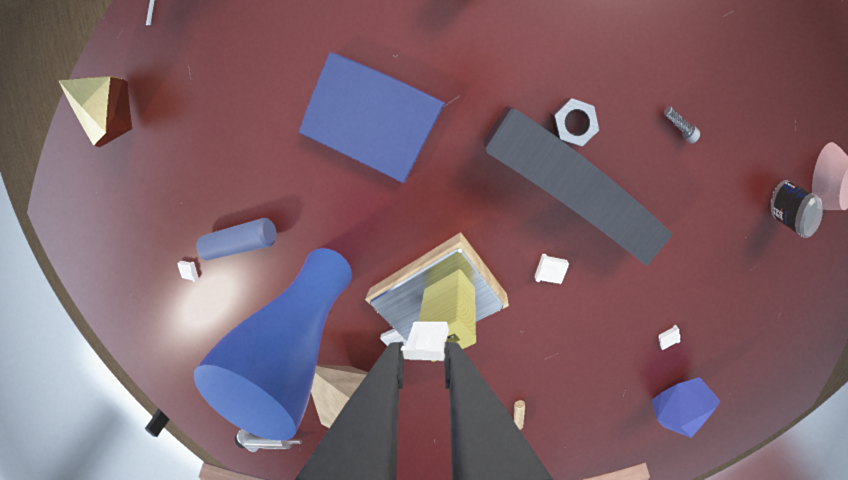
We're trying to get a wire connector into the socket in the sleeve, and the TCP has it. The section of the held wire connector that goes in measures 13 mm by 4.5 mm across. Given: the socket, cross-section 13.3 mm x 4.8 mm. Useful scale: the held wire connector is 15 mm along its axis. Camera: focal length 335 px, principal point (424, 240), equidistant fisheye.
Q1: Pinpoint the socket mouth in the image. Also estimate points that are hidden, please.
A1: (444, 342)

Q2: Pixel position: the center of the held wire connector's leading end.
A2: (431, 325)

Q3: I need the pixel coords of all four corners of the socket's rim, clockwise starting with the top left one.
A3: (428, 345), (454, 332), (460, 340), (435, 351)

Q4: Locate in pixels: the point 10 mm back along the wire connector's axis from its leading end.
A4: (425, 345)

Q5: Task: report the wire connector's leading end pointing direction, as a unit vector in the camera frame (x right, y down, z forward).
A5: [0.23, -0.50, 0.84]

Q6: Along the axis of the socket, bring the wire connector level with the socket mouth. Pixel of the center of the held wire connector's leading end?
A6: (433, 314)

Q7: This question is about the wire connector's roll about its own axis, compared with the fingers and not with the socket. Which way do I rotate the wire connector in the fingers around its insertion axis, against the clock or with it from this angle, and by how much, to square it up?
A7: With the clock, 13°

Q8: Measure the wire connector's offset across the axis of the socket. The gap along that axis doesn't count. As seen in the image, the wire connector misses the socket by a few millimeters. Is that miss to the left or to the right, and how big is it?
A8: To the left, 6 mm

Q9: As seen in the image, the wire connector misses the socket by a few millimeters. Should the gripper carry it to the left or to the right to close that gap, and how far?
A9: To the right, 6 mm

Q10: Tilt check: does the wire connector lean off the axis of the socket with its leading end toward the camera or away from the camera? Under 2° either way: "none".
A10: Toward

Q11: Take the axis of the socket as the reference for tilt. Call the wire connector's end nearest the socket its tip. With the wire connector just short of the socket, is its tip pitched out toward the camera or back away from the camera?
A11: Out toward the camera

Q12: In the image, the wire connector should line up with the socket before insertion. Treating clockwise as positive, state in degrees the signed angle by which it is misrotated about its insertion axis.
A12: +25°

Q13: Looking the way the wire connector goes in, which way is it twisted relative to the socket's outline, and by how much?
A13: Clockwise, 25°

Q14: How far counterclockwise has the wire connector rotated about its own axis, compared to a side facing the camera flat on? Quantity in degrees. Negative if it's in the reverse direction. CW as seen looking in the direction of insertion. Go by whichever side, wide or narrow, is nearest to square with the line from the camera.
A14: 24

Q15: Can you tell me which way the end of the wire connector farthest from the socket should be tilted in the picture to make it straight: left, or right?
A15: Right

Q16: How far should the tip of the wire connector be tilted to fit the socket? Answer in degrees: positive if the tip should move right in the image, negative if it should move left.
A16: -6°

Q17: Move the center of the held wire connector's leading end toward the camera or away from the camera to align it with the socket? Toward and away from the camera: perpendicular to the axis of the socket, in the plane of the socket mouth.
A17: Away

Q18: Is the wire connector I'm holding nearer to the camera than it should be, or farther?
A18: It's nearer than it should be.
